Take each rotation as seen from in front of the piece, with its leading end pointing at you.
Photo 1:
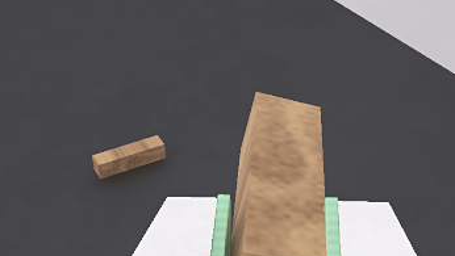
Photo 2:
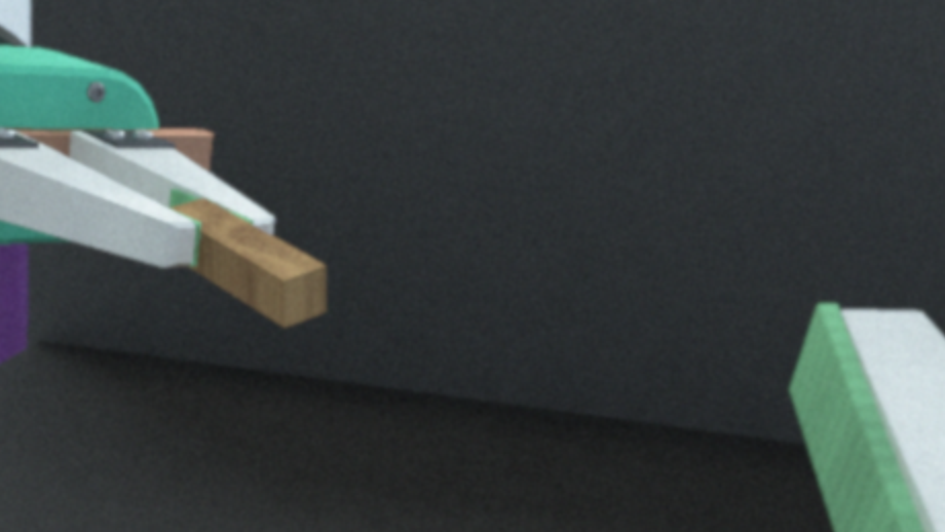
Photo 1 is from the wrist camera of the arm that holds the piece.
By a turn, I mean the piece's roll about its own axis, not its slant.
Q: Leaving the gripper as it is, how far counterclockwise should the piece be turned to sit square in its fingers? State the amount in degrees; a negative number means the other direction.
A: -13

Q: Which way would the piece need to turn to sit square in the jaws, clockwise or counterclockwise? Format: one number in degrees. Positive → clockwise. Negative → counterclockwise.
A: 13
